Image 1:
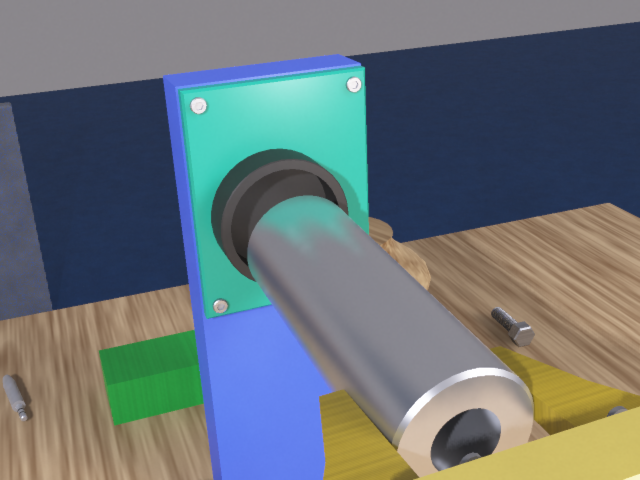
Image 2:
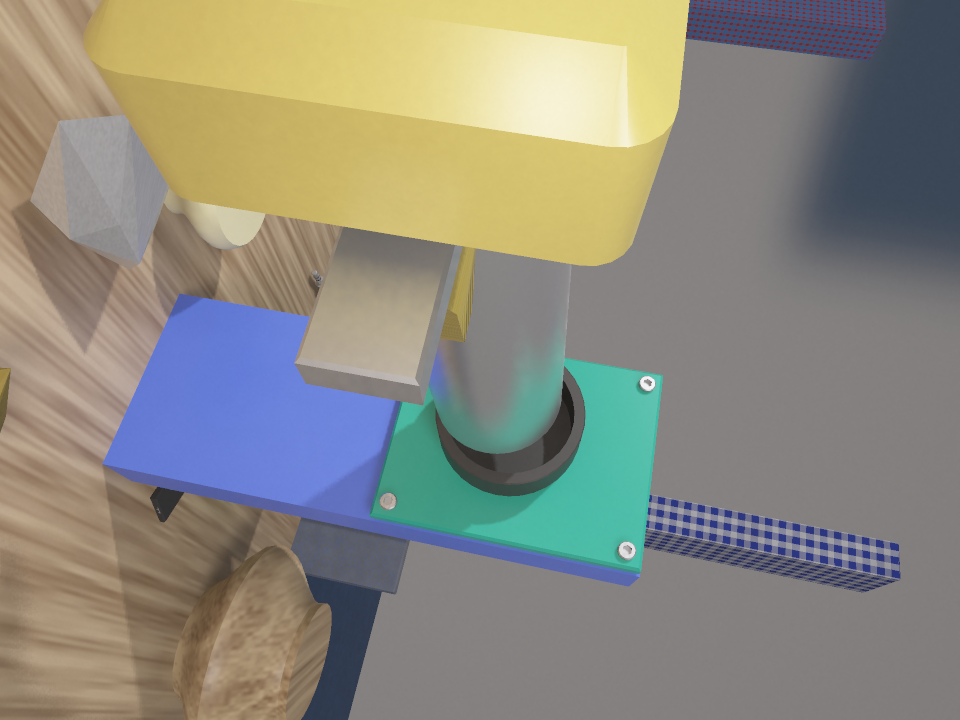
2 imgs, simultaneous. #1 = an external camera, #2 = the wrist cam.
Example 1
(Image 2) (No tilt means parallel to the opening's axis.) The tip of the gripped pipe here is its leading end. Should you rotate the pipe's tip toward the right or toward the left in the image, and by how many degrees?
Toward the left, 2.6°
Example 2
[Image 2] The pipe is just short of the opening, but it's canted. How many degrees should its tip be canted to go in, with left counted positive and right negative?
+2.6°
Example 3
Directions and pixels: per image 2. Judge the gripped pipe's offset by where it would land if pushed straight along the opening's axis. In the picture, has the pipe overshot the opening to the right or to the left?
It has overshot to the left.
